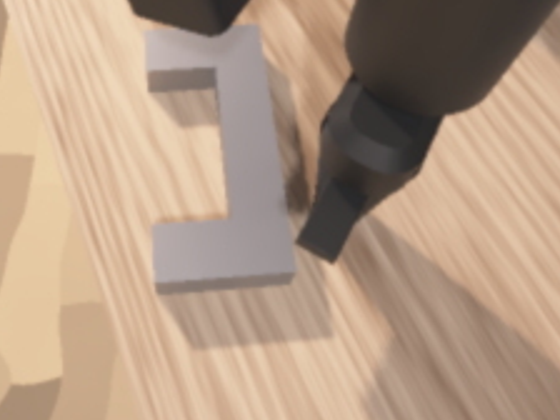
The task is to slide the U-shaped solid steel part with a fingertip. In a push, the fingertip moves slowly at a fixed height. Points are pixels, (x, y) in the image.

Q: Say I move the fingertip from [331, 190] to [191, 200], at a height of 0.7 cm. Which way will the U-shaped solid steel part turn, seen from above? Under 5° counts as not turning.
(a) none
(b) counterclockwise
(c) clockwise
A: c
